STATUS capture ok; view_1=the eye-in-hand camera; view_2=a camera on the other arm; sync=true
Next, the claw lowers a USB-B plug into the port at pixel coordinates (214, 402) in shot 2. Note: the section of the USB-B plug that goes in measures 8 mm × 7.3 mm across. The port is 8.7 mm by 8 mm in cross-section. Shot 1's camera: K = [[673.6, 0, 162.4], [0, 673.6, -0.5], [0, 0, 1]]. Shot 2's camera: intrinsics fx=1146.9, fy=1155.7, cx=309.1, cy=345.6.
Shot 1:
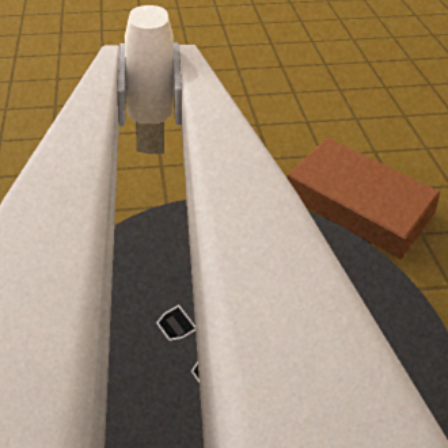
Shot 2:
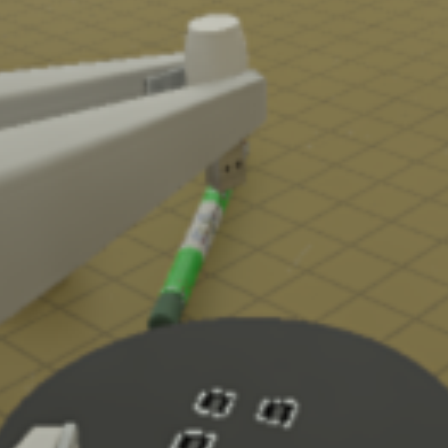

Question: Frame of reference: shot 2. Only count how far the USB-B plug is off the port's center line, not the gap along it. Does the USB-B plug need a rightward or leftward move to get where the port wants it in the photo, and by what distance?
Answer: Leftward, 6.1 mm
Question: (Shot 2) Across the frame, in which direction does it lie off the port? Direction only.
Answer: right
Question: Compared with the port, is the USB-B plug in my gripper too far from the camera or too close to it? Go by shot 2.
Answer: It's too far from the camera.
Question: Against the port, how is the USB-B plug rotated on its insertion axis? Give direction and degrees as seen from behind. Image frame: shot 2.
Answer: Clockwise 31°
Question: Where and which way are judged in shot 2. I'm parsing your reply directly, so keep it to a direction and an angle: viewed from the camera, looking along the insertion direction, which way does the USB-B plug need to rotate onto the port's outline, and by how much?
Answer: counterclockwise 31°
